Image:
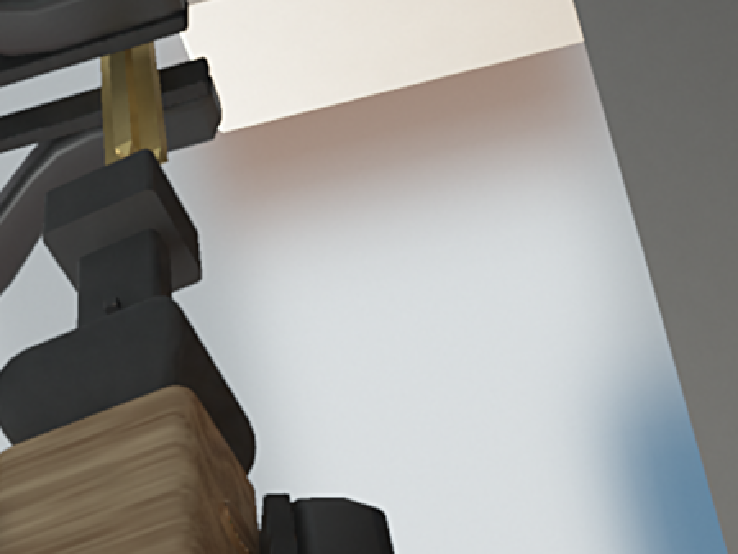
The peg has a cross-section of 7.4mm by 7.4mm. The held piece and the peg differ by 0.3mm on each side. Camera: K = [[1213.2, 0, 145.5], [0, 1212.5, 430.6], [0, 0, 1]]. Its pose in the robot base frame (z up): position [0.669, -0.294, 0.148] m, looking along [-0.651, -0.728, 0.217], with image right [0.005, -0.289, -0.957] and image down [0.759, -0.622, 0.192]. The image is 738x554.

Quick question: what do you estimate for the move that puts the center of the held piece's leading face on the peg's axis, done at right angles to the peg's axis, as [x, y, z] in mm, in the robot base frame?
[0.0, -3.0, -1.4]
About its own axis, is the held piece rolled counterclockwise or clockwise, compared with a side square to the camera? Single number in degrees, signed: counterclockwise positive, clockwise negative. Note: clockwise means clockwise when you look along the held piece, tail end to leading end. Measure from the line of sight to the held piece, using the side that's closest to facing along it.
26
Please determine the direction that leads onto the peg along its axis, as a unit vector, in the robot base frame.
[-1.00, -0.05, 0.06]
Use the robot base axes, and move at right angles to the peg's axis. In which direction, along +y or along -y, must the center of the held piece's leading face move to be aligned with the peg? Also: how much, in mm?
-y, 3.0 mm
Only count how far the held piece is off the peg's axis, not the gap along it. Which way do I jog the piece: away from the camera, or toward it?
away
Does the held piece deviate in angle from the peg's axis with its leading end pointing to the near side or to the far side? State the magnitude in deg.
Far side, 1 degree
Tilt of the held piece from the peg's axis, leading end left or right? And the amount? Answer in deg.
Right, 1 degree
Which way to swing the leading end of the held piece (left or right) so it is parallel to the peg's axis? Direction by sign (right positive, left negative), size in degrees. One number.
-1
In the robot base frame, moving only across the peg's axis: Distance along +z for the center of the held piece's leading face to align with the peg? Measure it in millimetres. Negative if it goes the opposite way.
-1.4
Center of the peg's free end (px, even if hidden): (137, 172)
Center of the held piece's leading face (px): (122, 214)
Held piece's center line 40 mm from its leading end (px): (128, 474)
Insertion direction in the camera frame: [-0.05, -0.72, 0.70]
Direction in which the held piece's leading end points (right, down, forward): [-0.03, -0.70, 0.71]
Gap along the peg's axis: 11.8 mm
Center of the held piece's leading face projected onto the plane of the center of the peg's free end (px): (118, 155)
